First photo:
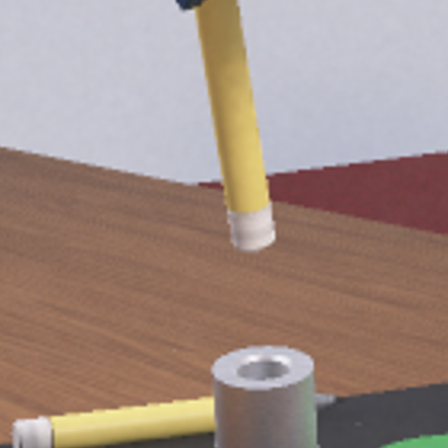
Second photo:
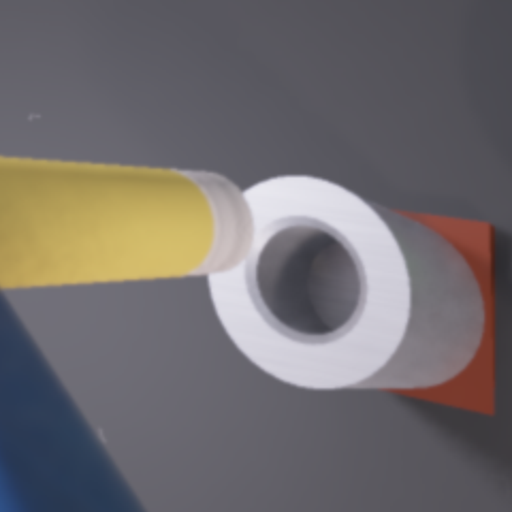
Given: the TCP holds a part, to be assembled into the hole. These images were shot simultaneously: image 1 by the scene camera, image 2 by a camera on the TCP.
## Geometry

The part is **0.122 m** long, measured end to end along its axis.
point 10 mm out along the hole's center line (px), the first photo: x=260, y=334
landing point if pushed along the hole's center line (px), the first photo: x=261, y=360
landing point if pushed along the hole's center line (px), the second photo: x=297, y=246
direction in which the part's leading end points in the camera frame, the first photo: [0.15, 0.92, 0.37]
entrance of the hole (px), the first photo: x=262, y=366

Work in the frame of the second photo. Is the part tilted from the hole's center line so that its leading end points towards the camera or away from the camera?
towards

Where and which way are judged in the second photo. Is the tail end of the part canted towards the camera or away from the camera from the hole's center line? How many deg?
away, 4°
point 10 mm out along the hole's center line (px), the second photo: x=282, y=273
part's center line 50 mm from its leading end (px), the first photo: x=227, y=77

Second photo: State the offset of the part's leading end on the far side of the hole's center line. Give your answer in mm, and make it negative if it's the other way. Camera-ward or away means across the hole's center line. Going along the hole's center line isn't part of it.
1.4

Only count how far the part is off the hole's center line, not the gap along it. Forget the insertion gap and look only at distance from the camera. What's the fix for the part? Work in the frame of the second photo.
Move it toward the camera.
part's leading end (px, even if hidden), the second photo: x=211, y=222
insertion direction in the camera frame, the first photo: [0.06, 0.96, 0.28]
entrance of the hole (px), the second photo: x=304, y=278
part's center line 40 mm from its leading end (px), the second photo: x=39, y=221

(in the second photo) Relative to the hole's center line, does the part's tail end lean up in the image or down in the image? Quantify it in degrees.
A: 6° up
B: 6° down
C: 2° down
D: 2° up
B

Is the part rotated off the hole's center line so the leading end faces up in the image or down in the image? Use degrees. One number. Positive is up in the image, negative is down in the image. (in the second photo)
6
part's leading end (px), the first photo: x=254, y=243
